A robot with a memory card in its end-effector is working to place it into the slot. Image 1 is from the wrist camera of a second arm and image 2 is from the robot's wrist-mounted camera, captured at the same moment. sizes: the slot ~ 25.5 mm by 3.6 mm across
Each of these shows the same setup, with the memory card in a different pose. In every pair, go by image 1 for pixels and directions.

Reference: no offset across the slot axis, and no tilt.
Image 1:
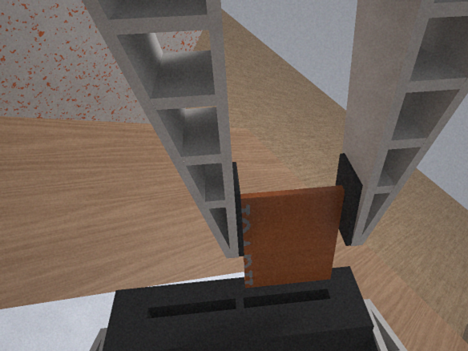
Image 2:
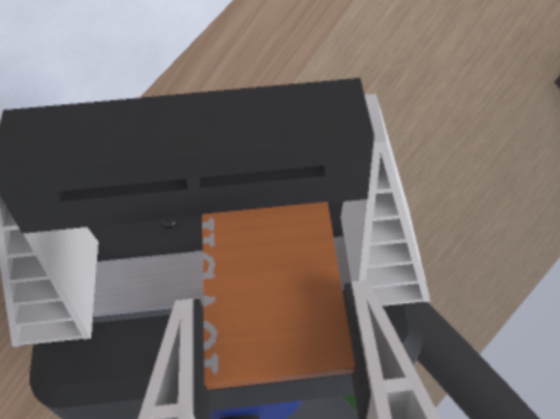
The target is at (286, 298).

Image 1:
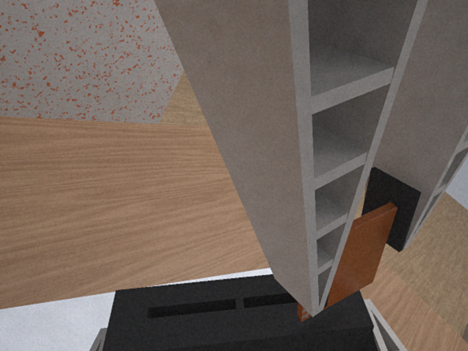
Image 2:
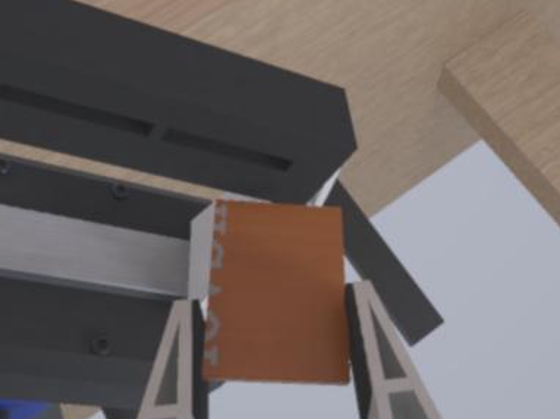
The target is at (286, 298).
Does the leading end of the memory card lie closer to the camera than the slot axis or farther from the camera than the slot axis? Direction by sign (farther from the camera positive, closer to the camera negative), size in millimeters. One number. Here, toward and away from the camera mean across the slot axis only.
-1
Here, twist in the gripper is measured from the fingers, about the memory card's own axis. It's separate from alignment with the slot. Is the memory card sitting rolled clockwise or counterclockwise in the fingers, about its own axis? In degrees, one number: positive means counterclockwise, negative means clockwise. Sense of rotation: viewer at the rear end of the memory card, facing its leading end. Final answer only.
-9
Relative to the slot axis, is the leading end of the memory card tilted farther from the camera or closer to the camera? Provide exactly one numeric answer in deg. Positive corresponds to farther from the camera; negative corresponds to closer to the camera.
7
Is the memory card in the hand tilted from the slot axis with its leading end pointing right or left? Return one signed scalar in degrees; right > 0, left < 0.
0
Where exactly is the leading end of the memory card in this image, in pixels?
(336, 298)
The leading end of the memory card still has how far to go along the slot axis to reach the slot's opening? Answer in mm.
5 mm

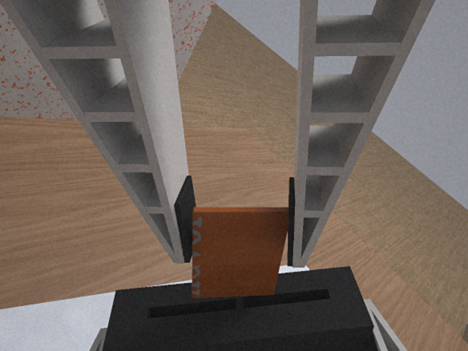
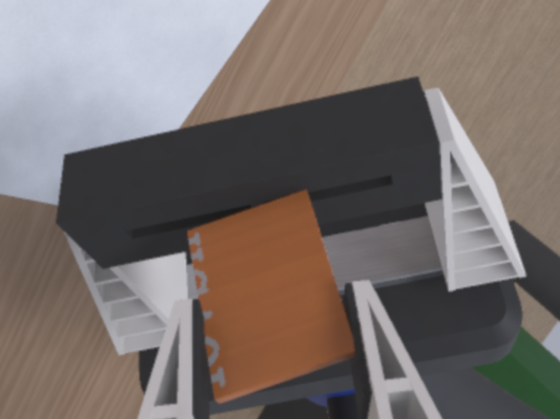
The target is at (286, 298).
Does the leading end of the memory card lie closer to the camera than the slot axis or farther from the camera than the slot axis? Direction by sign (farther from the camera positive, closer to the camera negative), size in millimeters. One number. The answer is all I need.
1
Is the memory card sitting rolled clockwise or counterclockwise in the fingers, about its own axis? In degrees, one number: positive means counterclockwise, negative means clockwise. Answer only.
12
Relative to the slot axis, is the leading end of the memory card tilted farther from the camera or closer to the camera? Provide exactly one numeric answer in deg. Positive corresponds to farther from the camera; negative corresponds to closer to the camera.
-2
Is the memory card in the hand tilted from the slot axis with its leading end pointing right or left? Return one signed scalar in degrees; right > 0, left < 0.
-8
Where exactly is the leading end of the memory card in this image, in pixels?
(233, 294)
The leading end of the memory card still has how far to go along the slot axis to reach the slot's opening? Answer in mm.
2 mm

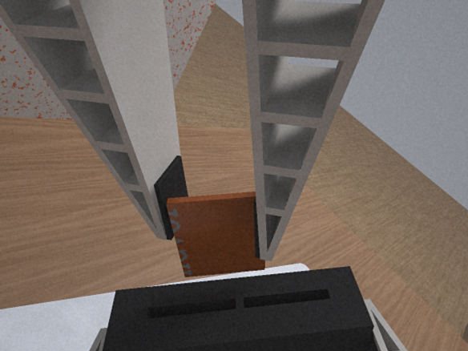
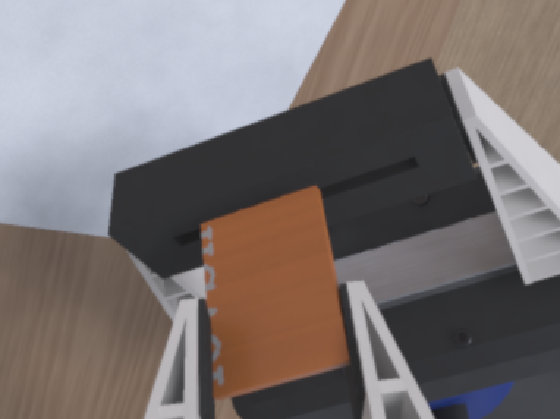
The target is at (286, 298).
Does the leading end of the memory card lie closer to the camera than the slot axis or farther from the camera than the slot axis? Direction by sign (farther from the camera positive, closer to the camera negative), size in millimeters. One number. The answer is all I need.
7
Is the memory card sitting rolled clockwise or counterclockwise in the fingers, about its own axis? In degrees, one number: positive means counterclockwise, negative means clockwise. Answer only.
22
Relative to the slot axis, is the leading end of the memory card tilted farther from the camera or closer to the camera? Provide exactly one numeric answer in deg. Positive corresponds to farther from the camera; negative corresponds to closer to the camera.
7
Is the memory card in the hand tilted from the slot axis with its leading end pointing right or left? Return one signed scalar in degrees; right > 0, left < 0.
-1
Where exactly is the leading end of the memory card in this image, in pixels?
(225, 271)
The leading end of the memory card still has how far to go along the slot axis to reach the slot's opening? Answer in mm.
5 mm

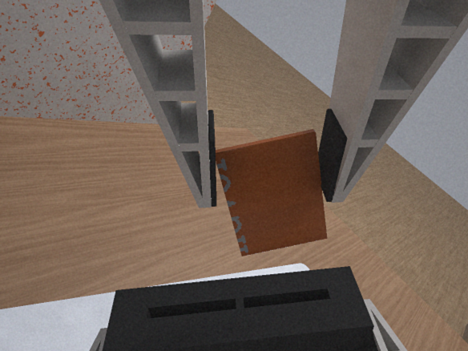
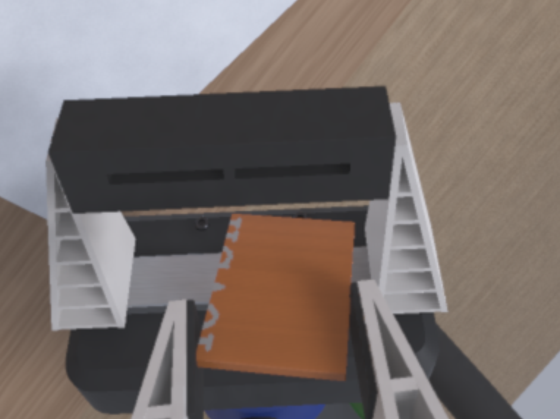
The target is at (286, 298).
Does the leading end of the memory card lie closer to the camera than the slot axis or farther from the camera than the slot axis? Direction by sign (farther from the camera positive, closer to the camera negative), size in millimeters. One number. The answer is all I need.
5
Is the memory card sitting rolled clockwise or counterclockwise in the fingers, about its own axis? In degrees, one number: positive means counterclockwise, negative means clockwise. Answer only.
-1
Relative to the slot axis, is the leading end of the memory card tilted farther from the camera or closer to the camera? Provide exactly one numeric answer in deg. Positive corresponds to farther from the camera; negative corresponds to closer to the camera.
-6
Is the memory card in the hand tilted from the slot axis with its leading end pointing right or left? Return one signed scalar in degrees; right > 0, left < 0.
10
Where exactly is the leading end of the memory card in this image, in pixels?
(283, 245)
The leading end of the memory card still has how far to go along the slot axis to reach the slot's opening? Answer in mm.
17 mm

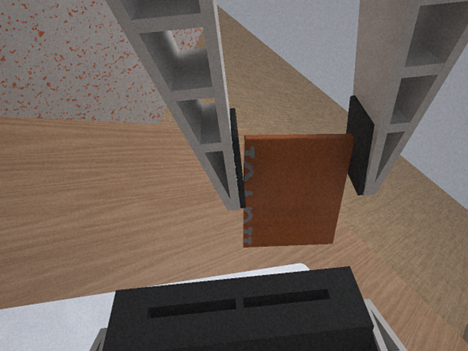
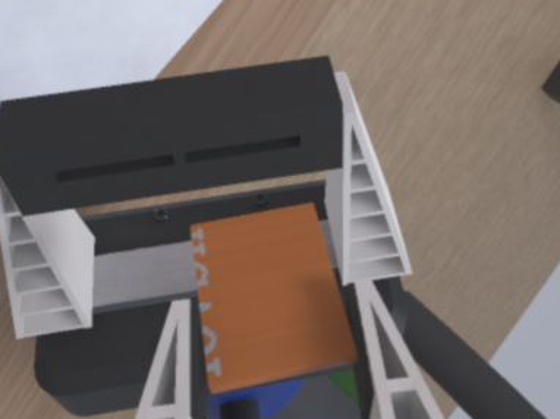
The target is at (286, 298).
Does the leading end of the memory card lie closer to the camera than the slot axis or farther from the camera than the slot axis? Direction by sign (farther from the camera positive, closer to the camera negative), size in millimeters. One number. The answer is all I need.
3
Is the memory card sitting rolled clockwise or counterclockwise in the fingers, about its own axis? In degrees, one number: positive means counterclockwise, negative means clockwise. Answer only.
0
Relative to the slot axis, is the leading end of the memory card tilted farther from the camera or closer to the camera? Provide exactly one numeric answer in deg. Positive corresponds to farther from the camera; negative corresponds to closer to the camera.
-3
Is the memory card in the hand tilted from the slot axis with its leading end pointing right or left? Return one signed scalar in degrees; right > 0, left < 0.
-3
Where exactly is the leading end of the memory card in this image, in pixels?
(287, 243)
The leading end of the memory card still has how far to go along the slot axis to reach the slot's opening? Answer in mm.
20 mm
